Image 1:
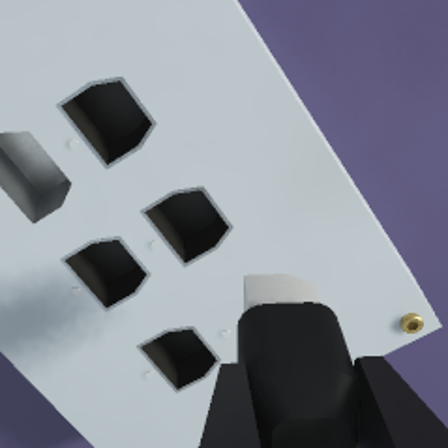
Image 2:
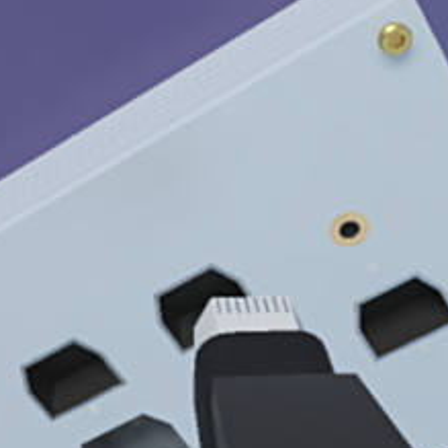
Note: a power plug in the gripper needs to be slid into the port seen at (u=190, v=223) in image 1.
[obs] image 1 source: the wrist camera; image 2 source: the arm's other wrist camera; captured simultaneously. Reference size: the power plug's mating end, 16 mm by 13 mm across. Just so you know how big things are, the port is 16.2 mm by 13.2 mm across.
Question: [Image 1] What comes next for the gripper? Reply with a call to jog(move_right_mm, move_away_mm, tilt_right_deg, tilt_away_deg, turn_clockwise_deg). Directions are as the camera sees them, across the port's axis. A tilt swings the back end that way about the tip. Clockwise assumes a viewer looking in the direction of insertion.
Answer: jog(-14.5, -5.4, 1, 0, -31)
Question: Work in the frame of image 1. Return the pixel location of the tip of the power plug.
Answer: (278, 308)
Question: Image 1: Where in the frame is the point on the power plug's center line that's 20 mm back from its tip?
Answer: (295, 384)
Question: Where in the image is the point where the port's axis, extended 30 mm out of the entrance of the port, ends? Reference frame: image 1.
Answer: (198, 306)
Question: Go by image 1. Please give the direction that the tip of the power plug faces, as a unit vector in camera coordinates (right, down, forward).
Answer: [0.03, -0.42, 0.91]
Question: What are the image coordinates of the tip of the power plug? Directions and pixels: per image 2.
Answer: (247, 331)
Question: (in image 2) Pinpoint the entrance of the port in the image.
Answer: (202, 307)
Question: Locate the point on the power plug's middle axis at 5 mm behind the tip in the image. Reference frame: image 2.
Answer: (252, 353)
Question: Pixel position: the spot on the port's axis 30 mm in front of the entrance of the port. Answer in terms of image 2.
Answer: (225, 422)
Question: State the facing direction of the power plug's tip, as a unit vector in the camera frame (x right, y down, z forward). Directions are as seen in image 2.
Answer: [0.00, -0.45, 0.89]
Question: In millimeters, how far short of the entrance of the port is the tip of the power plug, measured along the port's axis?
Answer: 27.3 mm
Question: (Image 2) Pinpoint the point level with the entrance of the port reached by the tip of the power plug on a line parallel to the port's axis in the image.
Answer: (222, 236)
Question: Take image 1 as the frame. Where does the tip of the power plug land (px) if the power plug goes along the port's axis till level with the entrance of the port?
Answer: (258, 233)
